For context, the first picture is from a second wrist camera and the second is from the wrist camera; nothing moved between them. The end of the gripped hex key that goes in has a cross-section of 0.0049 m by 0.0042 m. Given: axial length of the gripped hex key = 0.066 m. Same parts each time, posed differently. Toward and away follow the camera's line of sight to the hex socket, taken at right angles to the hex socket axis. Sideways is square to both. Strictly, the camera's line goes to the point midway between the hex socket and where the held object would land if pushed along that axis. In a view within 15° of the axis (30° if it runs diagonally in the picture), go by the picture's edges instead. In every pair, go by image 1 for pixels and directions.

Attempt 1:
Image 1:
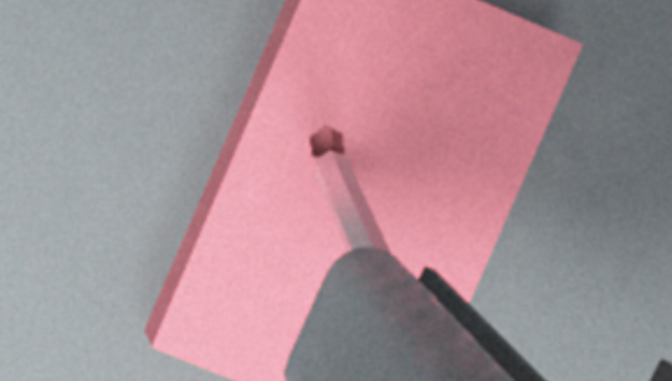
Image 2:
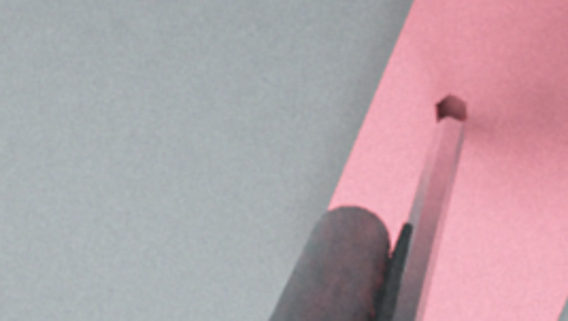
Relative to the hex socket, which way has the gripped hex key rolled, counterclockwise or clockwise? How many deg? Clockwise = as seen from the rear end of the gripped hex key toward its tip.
1° counterclockwise
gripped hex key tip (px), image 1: (331, 166)
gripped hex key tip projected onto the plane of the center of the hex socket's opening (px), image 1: (326, 163)

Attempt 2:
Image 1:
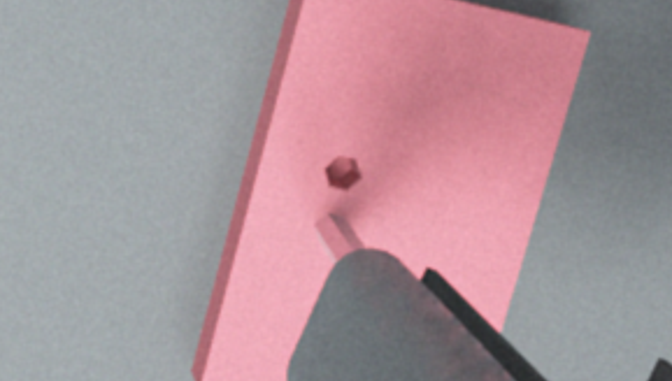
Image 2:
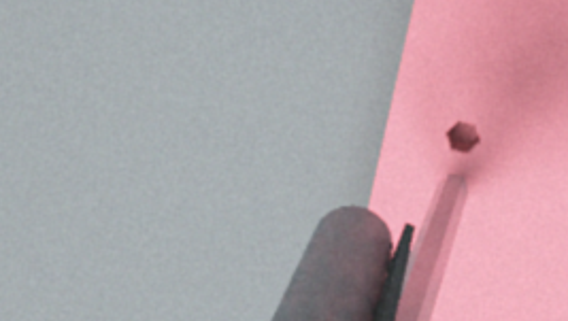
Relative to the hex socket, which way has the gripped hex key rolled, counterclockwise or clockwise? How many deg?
0°
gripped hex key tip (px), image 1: (330, 228)
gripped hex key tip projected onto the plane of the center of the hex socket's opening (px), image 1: (330, 228)
